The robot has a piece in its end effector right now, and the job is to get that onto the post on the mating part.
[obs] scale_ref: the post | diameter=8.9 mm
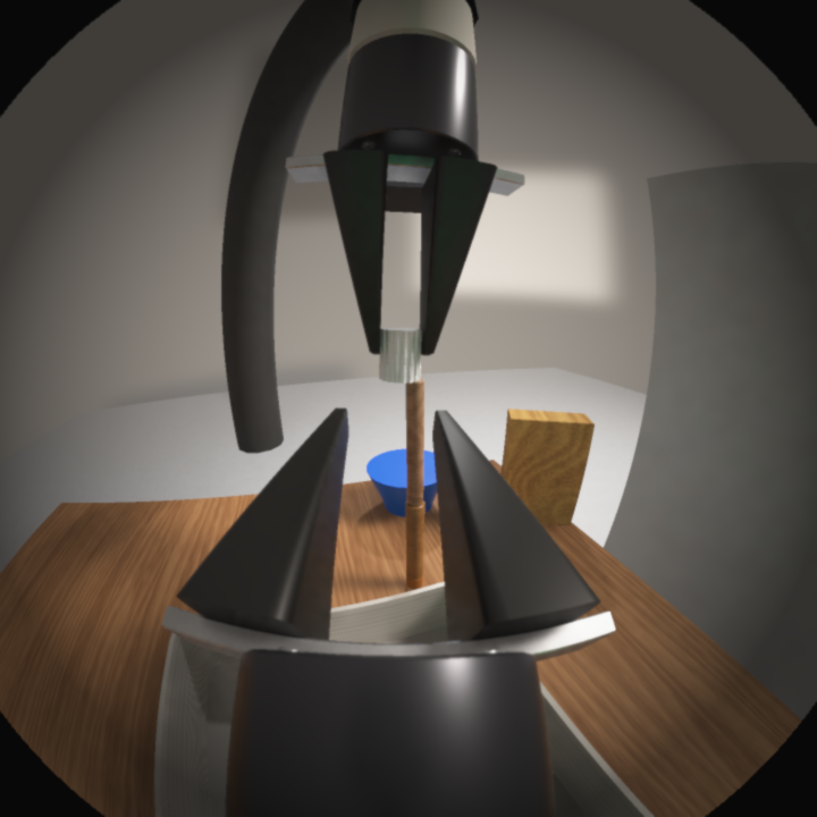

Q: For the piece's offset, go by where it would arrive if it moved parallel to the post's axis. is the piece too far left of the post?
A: yes
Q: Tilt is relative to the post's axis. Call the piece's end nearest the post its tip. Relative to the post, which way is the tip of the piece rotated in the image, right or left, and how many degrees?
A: Left, 3 degrees
